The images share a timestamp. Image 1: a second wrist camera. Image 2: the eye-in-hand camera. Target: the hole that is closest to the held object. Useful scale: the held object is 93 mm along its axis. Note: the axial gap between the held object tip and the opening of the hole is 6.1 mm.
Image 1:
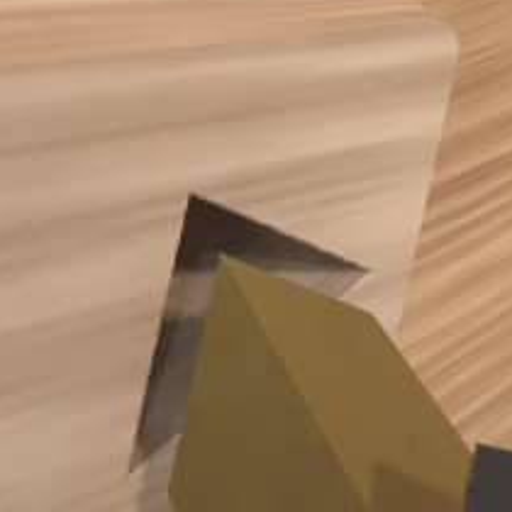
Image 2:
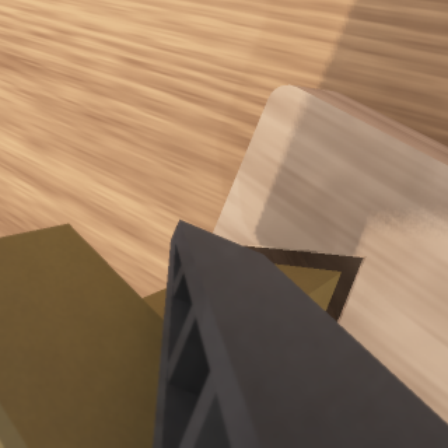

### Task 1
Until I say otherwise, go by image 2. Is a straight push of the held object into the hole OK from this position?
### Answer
Yes. It's lined up and straight, so slide it straight in.
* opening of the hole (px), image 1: (238, 314)
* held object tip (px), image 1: (258, 351)
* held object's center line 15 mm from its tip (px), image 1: (317, 457)
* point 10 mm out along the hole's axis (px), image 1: (272, 377)
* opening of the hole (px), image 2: (298, 296)
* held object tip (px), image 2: (288, 303)
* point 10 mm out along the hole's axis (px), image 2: (281, 307)
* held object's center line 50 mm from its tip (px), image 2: (163, 387)
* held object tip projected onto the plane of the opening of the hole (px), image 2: (298, 296)
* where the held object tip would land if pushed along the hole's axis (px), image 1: (238, 314)
